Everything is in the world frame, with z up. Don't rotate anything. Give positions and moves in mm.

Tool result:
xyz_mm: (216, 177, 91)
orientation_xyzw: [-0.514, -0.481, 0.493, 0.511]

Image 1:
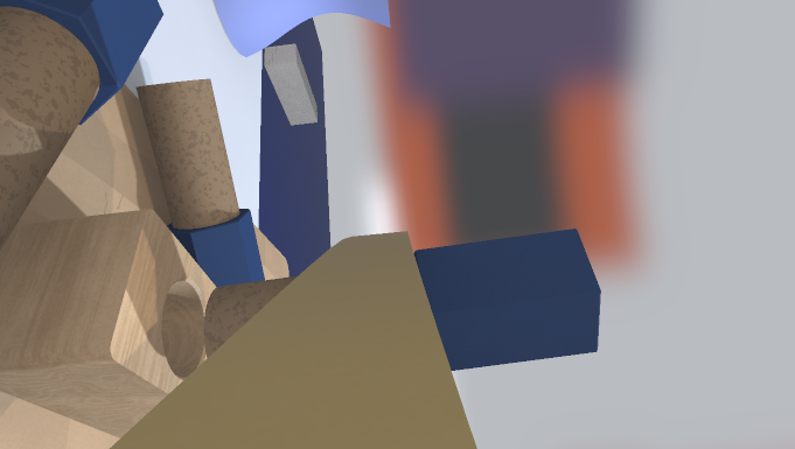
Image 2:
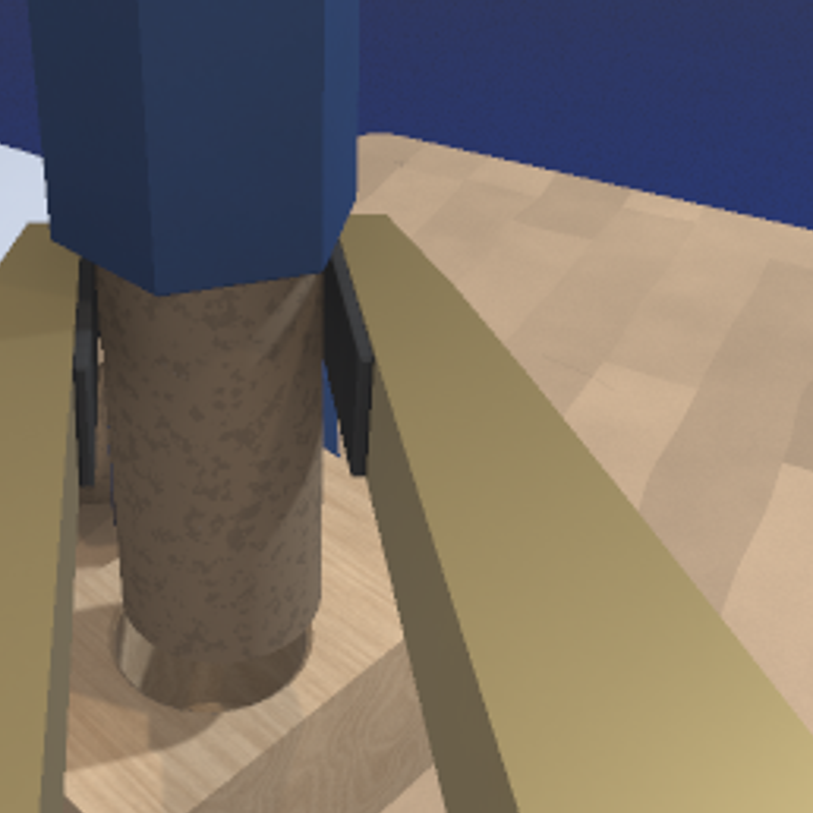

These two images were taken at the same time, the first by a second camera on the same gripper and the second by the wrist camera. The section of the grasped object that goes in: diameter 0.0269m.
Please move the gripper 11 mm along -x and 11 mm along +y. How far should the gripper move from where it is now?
(-11, 11, 0)
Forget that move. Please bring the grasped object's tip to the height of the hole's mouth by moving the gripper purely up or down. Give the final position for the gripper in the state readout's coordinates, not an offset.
(216, 177, 79)
